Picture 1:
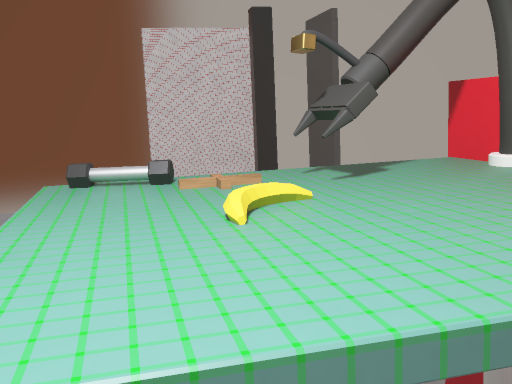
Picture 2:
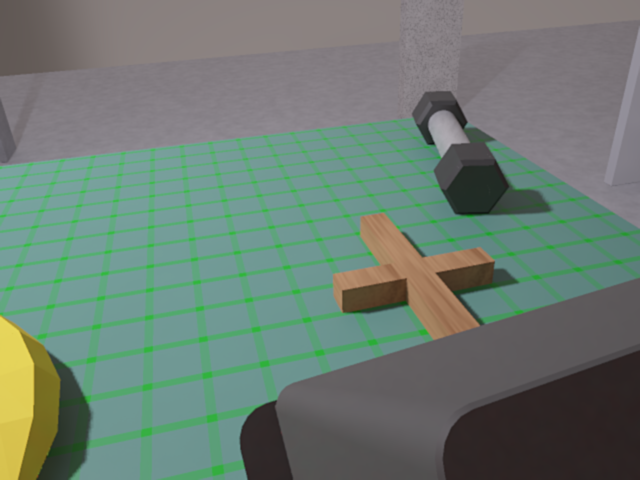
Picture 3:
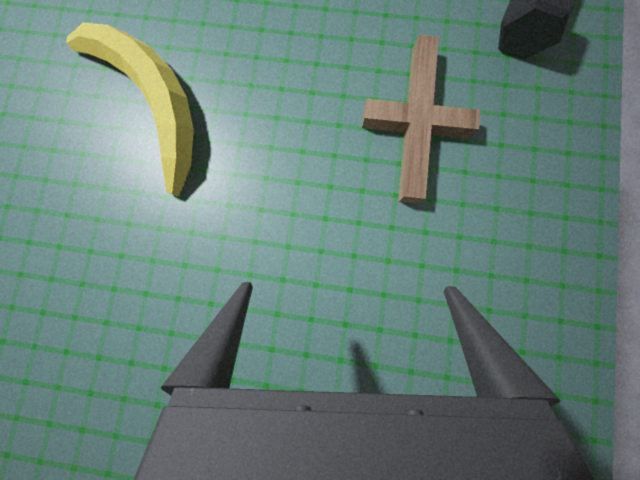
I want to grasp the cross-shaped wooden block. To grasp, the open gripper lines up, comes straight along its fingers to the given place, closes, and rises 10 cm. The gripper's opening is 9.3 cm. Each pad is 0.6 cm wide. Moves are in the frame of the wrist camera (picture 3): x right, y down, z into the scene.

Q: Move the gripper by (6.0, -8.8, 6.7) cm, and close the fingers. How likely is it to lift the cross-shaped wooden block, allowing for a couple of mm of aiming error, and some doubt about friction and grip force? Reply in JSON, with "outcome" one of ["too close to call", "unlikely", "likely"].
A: {"outcome": "too close to call"}

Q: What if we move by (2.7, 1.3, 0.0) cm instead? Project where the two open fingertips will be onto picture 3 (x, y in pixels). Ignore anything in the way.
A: (306, 310) and (499, 315)

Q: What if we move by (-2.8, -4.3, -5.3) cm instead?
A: (100, 164) and (438, 167)
